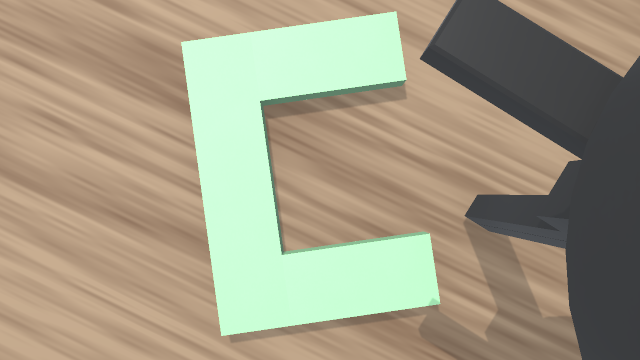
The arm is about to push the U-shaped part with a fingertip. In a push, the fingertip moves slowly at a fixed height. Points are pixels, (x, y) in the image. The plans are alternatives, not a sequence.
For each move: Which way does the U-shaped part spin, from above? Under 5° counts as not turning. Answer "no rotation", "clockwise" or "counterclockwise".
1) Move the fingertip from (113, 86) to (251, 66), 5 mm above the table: clockwise
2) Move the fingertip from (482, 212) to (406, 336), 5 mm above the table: clockwise
